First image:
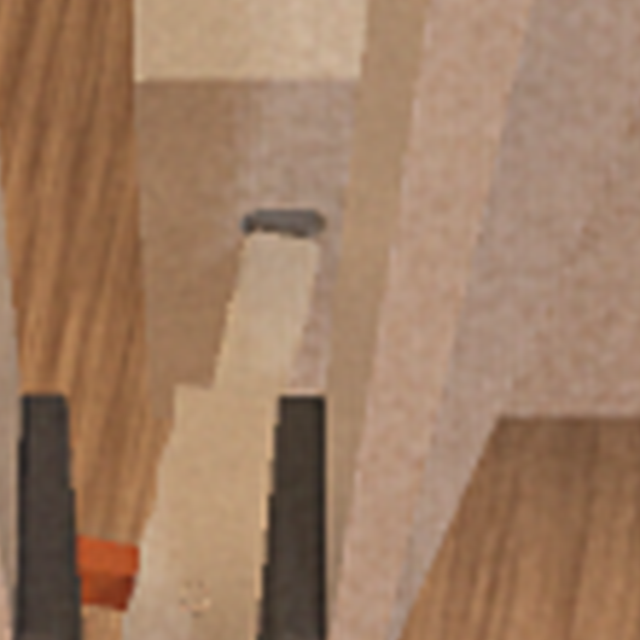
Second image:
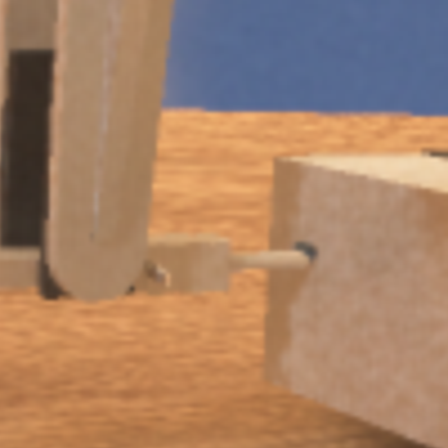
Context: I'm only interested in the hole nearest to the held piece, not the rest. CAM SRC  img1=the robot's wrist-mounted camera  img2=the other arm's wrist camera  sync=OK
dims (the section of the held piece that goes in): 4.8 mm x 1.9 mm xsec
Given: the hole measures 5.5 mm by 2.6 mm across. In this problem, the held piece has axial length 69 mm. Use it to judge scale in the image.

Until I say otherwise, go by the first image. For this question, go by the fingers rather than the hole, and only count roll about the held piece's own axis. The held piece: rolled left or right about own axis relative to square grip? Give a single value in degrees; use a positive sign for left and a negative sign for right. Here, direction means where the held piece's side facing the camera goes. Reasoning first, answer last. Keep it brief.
Across its tip, its midline runs from (246, 238) to (320, 250)
Square in the fingers, that would run from (246, 237) to (320, 251)
So it's rolled about 2° left
So: 2

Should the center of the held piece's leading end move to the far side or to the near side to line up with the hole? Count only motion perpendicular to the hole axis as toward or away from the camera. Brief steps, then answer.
The first image: tip at (283, 244), hole at (283, 224)
The second image: tip at (301, 259), hole at (305, 251)
Let g be the gap along the axis, d the offset away from the first image's camera, and s the offset to the right in the first image
s ≈ 0.0 mm
In the first image it looks 1.1 mm out along the axis: 0.81 g + 0.58 d = 1.1
In the second image it looks 1.1 mm across the axis (down is positive): 0.98 d + 0.19 s = 1.1
Solving: g = 0.6 mm, d = 1.1 mm
So: Near side

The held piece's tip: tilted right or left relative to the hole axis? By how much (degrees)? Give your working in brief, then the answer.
Tip at (283, 244)
20 mm back along its center line: (218, 534)
If it were straight, that would be at (283, 539)
The difference has a component of 64.9 px left
At about 16.17 px/mm, that's 64.9 / 16.17 = 4.0 mm
Its back end leans asin(4.0 / 20) = 12° that way, so its tip points right
So: Right, 12°
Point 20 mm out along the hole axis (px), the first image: (283, 521)
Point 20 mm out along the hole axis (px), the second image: (188, 260)
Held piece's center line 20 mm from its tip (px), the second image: (171, 263)
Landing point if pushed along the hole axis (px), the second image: (305, 259)
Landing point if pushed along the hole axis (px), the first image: (283, 235)

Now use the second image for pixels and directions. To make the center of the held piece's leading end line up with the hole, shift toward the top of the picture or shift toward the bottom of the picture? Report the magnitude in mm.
Up, 1.1 mm

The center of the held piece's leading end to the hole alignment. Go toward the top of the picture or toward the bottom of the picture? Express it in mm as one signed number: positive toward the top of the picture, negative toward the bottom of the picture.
1.1

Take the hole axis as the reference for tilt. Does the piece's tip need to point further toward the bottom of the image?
No

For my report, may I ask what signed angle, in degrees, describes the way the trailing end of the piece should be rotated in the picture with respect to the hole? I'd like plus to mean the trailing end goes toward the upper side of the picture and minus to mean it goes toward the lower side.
-2°
